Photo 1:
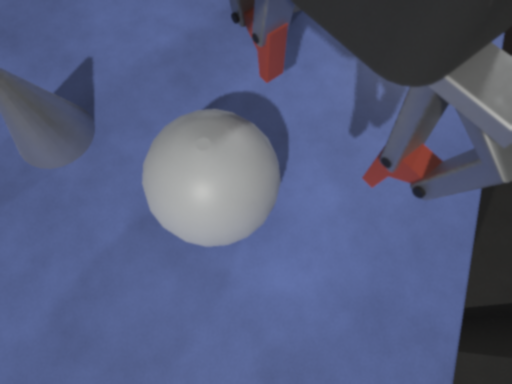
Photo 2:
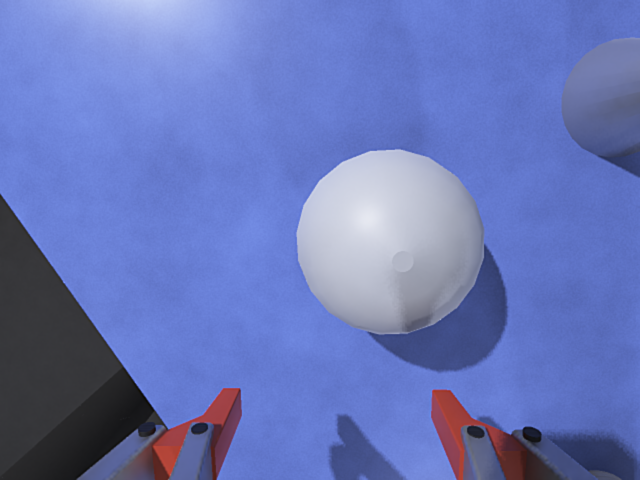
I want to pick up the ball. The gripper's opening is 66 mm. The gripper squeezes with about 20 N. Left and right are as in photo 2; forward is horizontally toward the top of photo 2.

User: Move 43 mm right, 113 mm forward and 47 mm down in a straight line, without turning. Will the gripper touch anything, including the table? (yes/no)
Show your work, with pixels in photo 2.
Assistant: Path of the gripper's tip: (335, 403) to (440, 90)
Height above the table: 67 mm to 20 mm
After 30 mm, a finger hits the ball at (456, 306).
Answer: yes
